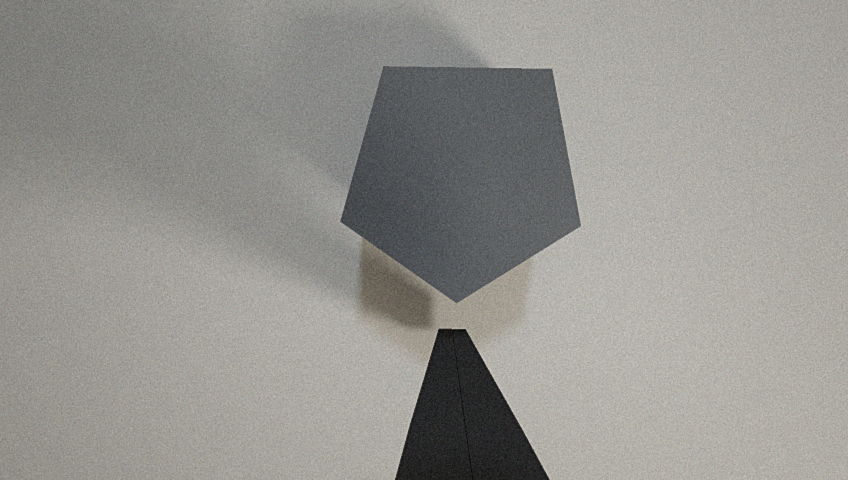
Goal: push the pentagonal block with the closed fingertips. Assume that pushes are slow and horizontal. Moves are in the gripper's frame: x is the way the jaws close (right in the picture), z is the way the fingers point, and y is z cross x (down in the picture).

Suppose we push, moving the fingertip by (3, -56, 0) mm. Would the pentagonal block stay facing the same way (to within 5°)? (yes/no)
yes

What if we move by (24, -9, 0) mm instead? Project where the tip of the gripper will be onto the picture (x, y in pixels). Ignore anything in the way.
(514, 325)
